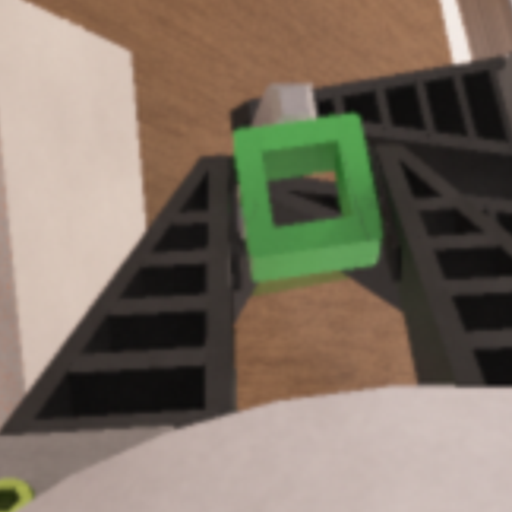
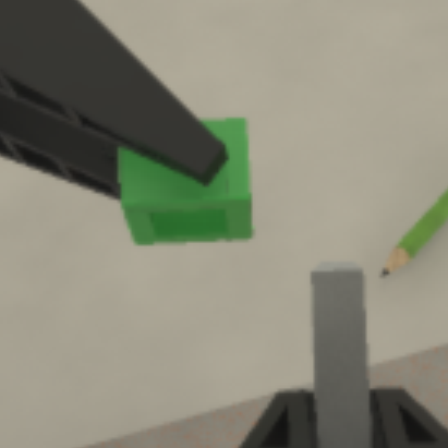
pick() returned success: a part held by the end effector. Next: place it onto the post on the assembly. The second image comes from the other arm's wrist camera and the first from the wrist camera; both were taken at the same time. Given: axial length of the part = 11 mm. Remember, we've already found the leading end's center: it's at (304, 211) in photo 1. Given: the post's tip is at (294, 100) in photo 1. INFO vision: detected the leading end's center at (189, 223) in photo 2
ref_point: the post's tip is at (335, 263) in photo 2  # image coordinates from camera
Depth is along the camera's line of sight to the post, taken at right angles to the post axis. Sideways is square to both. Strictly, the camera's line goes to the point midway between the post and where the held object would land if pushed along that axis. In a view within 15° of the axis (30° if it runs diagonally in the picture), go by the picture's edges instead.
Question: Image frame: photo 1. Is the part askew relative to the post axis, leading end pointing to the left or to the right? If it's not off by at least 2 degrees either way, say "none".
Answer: Right

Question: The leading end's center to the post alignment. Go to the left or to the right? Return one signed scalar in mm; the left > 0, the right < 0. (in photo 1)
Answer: 8.4

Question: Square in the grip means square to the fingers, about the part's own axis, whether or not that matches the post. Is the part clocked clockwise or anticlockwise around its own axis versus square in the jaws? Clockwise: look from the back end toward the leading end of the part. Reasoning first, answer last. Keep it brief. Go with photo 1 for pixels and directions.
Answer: Across its leading end, its midline runs from (242, 220) to (365, 203)
Square in the fingers, that would run from (242, 215) to (366, 208)
So it's rolled about 5° anticlockwise
Answer: Anticlockwise

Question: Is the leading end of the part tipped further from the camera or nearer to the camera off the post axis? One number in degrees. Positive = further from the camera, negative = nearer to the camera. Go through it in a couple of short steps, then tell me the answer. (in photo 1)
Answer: Leading end at (304, 211)
10 mm back along its center line: (306, 187)
If it were straight, that would be at (320, 183)
The difference has a component of 9.1 px nearer to the camera
At about 7.12 px/mm, that's 9.1 / 7.12 = 1.3 mm
Its back end leans asin(1.3 / 10) = 7° that way, so its leading end points further from the camera
Answer: 7

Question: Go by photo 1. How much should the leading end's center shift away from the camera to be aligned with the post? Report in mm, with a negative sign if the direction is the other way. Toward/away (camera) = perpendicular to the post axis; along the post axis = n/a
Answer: 17.7

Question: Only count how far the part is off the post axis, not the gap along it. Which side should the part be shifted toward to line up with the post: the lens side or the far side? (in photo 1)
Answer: the far side
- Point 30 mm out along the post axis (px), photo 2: (326, 43)
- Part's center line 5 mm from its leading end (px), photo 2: (188, 188)
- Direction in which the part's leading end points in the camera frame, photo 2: [0.05, 0.92, -0.38]
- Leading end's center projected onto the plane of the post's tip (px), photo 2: (190, 270)
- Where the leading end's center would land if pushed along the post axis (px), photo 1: (294, 228)

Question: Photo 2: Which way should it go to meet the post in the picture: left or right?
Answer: Right

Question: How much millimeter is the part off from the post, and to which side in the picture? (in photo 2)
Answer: 19.3 mm to the left
